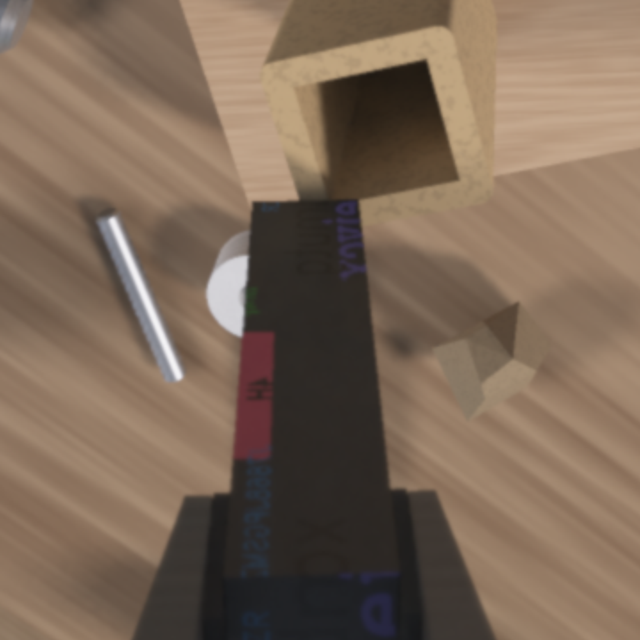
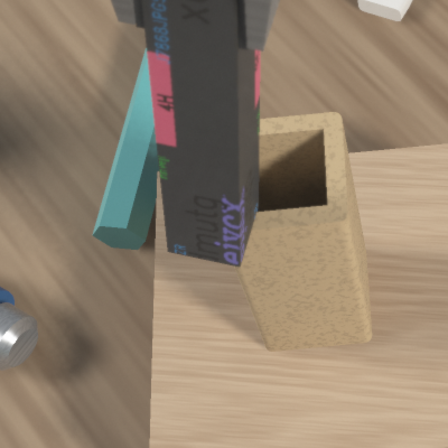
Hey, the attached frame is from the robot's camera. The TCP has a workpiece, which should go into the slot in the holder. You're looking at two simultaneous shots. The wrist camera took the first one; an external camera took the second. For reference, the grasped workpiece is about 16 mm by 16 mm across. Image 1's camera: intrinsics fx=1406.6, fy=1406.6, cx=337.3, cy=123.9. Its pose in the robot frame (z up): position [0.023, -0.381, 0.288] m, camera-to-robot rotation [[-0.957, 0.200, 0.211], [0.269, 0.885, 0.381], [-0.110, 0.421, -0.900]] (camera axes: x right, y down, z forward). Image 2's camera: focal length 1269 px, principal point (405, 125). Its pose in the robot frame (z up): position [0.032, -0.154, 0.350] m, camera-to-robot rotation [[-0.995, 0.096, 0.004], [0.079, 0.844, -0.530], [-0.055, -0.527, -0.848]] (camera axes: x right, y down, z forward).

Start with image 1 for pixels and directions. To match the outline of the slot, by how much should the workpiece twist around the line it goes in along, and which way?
Anticlockwise, 15°.
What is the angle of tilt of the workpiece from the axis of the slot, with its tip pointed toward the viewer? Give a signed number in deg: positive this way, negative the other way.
-7
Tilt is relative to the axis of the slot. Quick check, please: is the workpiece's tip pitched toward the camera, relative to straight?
No
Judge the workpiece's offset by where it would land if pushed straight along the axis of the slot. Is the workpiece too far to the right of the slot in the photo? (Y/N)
N
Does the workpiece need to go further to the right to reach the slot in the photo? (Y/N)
Y
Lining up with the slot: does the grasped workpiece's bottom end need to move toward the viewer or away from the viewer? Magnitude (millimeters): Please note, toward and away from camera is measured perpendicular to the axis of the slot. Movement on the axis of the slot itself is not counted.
toward, 19.9 mm
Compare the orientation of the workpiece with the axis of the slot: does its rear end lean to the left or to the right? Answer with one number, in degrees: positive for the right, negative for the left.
7
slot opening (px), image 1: (377, 134)
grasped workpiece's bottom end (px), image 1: (306, 248)
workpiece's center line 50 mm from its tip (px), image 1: (309, 427)
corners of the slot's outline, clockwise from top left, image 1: (293, 87), (427, 58), (460, 180), (330, 206)
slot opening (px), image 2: (281, 170)
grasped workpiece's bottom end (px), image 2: (213, 228)
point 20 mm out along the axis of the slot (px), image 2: (268, 123)
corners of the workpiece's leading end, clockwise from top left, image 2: (188, 191), (258, 206), (240, 267), (167, 252)
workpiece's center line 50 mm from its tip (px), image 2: (207, 90)
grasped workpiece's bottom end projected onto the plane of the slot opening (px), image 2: (216, 235)
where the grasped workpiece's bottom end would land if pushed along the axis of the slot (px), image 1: (308, 238)
